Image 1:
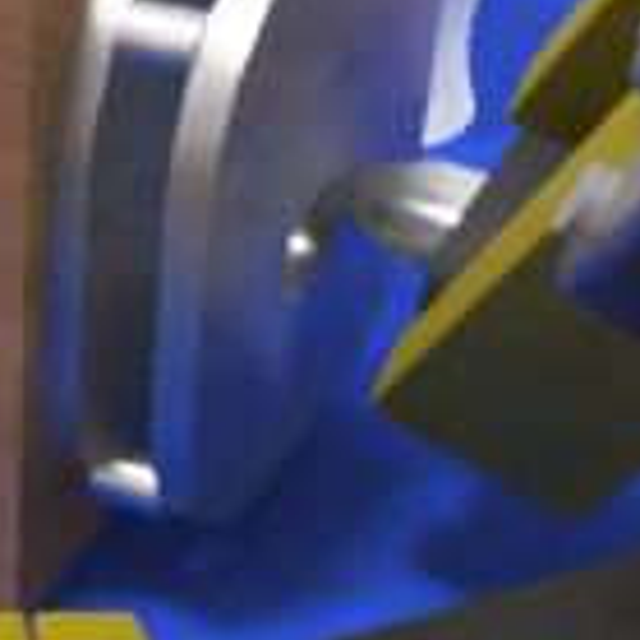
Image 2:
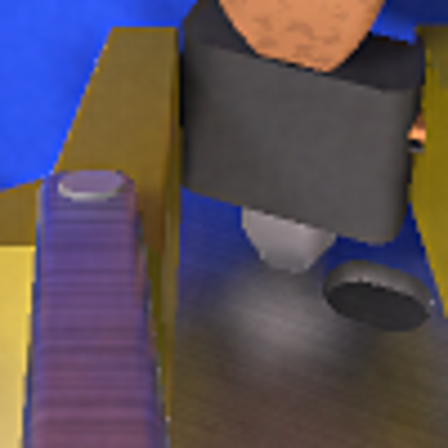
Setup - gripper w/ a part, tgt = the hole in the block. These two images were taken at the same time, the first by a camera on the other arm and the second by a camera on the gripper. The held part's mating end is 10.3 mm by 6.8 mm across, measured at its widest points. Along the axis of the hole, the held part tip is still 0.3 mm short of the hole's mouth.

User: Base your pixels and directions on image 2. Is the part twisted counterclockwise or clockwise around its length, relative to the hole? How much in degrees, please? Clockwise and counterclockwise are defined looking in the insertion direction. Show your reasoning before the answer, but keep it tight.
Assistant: Across its tip, its midline runs from x=262, y=250 to x=311, y=264
Matched to the hole, that would run from x=262, y=249 to x=310, y=265
So it's rolled about 2° counterclockwise
Answer: 2° counterclockwise

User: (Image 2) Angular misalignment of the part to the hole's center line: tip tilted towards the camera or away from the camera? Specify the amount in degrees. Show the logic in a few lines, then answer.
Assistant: Tip at x=286, y=257
30 mm back along its center line: x=303, y=34
If it were straight, that would be at x=294, y=48
The difference has a component of 15.1 px away from the camera
At about 7.02 px/mm, that's 15.1 / 7.02 = 2.2 mm
Its rear end leans asin(2.2 / 30) = 4° that way, so its tip points towards the camera
Answer: 4° towards

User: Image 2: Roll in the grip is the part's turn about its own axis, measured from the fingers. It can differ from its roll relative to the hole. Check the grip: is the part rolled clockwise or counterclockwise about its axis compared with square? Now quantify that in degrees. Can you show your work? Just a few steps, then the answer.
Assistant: Across its tip, its midline runs from x=262, y=250 to x=311, y=264
Square in the fingers, that would run from x=260, y=257 to x=312, y=258
So it's rolled about 21° clockwise
Answer: 21° clockwise

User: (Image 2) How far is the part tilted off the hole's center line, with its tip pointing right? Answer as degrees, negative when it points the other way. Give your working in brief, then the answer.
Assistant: Tip at x=286, y=257
30 mm back along its center line: x=303, y=34
If it were straight, that would be at x=294, y=48
The difference has a component of 7.9 px right
At about 10.53 px/mm, that's 7.9 / 10.53 = 0.8 mm
Its rear end leans asin(0.8 / 30) = 2° that way, so its tip points left
Answer: -2

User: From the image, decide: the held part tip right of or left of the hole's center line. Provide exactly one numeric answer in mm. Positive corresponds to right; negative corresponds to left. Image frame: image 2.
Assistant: -9.8

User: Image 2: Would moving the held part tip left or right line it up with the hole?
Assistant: right

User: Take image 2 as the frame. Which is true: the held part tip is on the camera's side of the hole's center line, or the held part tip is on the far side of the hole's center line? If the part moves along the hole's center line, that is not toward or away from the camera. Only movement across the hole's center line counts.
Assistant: far side

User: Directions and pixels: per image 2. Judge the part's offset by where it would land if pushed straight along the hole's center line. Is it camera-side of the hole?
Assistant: No.
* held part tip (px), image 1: x=363, y=191
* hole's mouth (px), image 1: x=313, y=239
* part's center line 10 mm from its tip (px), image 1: x=477, y=229
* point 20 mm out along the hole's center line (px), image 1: x=556, y=304
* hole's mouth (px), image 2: x=377, y=295
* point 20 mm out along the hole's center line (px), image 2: x=390, y=161
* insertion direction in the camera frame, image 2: [0.01, 0.76, 0.65]
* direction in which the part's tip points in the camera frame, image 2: [-0.03, 0.80, 0.60]
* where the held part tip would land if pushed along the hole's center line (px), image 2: x=286, y=259
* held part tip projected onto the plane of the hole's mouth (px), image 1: x=360, y=190

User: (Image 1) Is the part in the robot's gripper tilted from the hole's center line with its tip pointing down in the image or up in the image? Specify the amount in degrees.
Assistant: 4° up

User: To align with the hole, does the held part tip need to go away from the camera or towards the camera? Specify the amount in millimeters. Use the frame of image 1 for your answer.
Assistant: 9.5 mm towards

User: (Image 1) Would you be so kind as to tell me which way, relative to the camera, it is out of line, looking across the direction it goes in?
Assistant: Away from the camera
